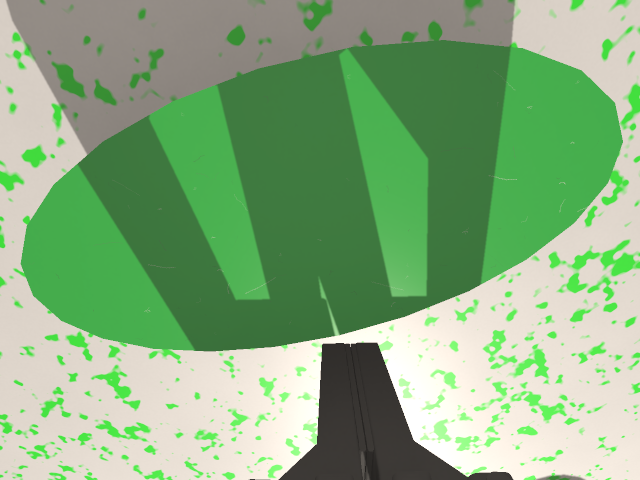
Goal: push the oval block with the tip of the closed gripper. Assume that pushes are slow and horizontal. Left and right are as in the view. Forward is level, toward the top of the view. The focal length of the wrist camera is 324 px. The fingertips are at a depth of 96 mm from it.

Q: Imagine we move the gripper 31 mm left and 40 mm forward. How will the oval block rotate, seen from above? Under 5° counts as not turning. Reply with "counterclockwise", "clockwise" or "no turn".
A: clockwise
